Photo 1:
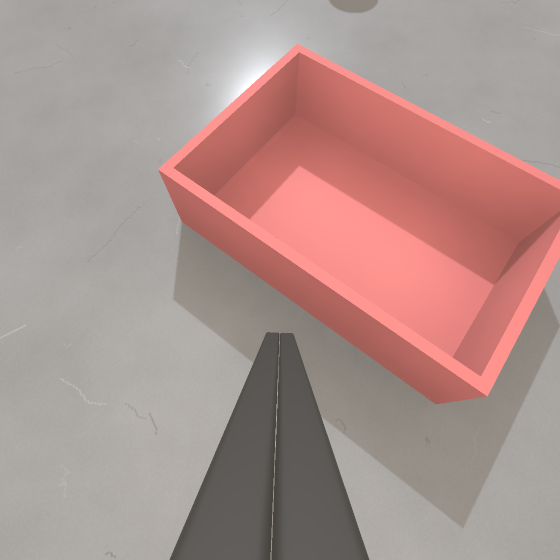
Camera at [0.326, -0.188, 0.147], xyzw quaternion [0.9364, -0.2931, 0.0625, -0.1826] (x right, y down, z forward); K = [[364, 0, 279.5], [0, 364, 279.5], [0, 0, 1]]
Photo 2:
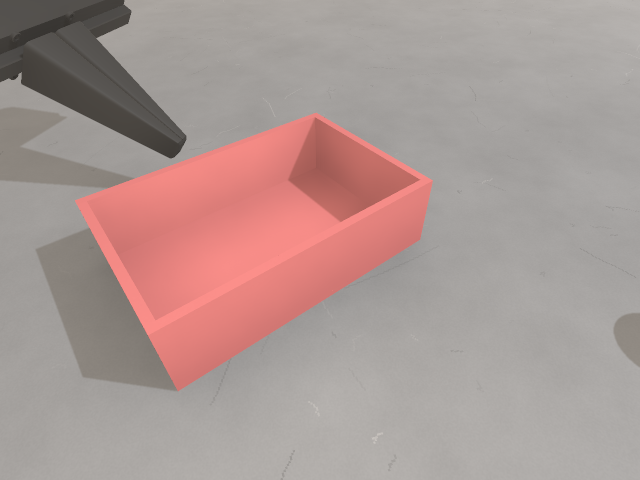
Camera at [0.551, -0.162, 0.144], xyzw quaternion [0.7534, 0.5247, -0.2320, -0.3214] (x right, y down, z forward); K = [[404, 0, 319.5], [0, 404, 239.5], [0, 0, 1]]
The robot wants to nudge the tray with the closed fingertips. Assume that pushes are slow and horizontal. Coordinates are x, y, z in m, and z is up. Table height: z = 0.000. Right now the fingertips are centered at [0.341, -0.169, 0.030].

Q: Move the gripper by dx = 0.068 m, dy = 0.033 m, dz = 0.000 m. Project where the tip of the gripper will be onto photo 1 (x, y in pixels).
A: [375, 180]

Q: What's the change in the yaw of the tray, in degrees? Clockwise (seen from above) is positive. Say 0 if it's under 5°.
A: 0
